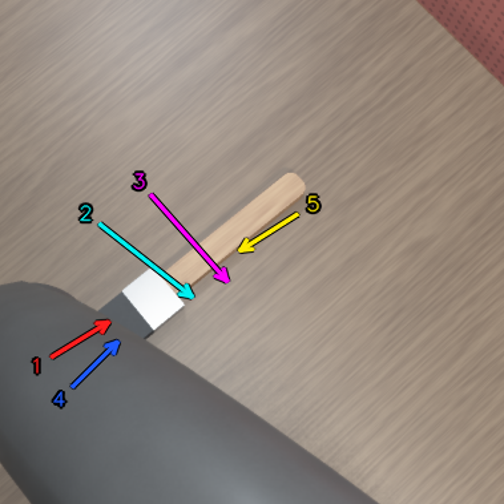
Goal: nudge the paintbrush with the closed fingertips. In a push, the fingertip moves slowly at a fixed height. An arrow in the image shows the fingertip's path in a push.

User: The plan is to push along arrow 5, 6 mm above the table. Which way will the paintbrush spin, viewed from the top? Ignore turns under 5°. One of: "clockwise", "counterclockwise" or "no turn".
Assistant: no turn
